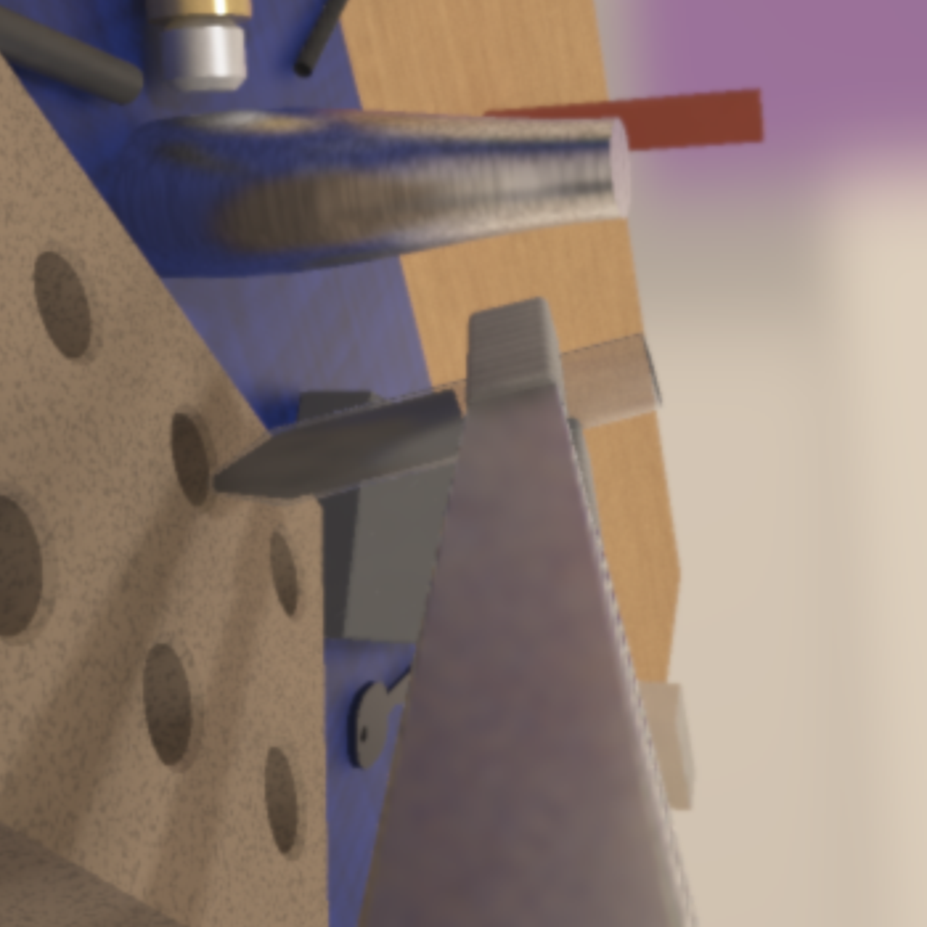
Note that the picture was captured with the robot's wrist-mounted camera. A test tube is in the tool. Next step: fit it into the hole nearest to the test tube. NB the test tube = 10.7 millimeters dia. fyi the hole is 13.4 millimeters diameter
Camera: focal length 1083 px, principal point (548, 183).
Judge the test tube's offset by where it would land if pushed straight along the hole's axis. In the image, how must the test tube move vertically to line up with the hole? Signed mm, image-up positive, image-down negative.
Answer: +4.3 mm
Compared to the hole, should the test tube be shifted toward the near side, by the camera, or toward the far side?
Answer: Toward the far side, 2.5 mm.
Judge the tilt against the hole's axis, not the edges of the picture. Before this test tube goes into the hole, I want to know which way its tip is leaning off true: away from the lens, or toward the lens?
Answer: Toward the lens
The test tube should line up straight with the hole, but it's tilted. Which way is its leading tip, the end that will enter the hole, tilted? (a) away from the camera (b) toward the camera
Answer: b
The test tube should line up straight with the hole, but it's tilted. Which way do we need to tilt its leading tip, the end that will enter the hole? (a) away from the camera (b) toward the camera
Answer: a
